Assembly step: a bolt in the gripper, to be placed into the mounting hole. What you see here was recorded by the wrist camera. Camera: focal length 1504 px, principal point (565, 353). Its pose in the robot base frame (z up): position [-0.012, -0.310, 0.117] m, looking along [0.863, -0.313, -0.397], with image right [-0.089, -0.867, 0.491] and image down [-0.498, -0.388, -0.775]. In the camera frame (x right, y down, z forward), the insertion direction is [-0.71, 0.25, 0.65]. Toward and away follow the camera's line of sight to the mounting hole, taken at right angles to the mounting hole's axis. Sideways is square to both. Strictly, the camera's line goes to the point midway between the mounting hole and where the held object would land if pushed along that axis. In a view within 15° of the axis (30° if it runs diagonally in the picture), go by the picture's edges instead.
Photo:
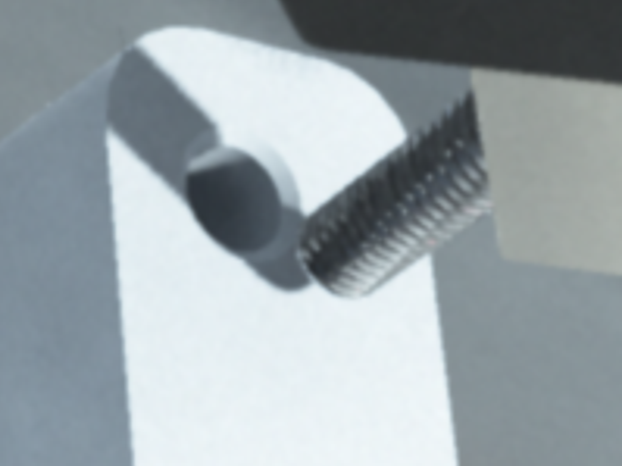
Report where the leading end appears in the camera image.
(336, 256)
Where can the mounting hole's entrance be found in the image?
(243, 193)
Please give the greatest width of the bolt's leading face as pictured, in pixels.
99 px
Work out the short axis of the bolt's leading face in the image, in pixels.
69 px
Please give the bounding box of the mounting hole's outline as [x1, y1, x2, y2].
[194, 139, 290, 248]
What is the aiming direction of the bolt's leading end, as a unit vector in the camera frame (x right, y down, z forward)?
[-0.67, 0.38, 0.64]
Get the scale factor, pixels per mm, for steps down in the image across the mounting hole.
13.1
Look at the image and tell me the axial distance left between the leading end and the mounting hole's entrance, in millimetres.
3.4 mm
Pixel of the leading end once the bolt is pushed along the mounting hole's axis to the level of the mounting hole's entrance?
(310, 269)
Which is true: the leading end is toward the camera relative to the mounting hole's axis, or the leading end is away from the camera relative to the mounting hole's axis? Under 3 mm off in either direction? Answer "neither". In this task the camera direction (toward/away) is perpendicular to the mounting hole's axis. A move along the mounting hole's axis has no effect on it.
neither
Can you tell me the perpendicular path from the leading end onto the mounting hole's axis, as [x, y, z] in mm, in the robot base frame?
[0.7, 7.2, 3.3]
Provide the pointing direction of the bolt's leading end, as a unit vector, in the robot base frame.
[0.42, 0.23, -0.88]
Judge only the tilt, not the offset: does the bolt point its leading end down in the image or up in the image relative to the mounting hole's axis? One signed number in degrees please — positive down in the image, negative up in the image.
+8
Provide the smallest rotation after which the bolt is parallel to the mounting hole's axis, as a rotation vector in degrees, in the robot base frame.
[5, -6, 1]
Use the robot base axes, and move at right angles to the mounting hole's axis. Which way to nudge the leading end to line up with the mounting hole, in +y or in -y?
+y
